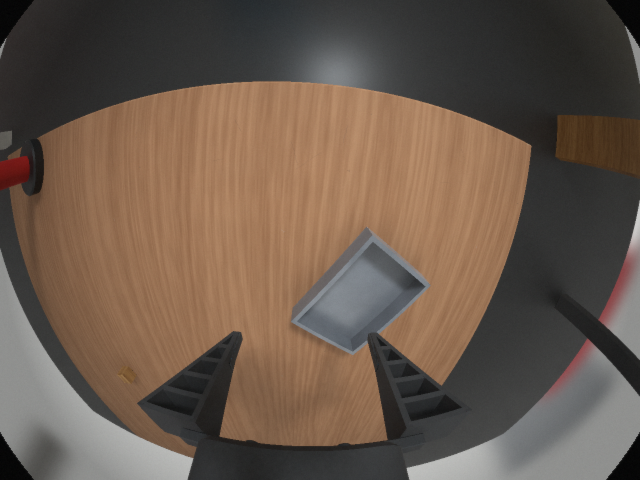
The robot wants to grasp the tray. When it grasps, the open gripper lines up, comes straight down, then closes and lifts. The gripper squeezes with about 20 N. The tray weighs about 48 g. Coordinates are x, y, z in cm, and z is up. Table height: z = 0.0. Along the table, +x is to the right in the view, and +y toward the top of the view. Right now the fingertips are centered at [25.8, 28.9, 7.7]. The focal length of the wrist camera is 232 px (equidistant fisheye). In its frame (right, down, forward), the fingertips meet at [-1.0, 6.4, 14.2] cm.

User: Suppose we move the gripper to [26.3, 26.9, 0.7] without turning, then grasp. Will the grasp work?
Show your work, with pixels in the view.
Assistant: Open fingertips: [269, 300] and [357, 300]
Their height above the table: 0.7 cm
Way in: clear.
The fingers overlap it by 1.5 cm from their tips.
Width at the pads: 1.1 cm
Once gripped, the pads press on it head-on.
Weight: about 48 g
Center of mass: [359, 296], 5.2 cm horizontally from the middle of where it's gripped
The pads can hold that.
Answer: Yes.

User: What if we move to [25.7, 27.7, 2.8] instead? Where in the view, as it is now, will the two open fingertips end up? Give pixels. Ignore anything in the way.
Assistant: [258, 306] and [354, 306]

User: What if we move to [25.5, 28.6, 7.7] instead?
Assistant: [238, 337] and [363, 339]
